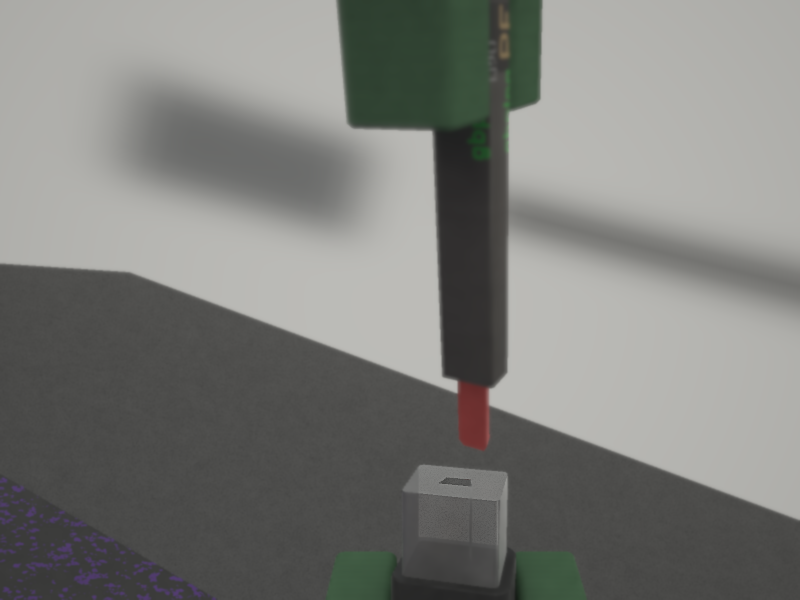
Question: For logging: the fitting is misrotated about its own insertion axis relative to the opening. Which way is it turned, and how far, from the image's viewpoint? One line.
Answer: clockwise 17.0 degrees
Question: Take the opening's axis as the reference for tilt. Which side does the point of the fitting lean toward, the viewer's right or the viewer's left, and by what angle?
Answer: The viewer's right, 1.7°
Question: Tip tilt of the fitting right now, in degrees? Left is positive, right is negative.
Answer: -1.7°
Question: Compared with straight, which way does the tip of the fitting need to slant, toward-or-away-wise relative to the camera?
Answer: Toward the camera
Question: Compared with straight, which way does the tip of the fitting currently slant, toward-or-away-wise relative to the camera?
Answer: Away from the camera
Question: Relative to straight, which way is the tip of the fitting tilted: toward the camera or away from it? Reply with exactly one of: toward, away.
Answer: away
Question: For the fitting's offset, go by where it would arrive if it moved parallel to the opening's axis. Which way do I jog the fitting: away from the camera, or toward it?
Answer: away
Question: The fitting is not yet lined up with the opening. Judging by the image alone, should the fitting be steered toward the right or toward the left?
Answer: Toward the left
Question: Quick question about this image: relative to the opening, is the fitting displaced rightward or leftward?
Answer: It's displaced rightward.
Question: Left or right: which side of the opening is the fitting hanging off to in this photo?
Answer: right
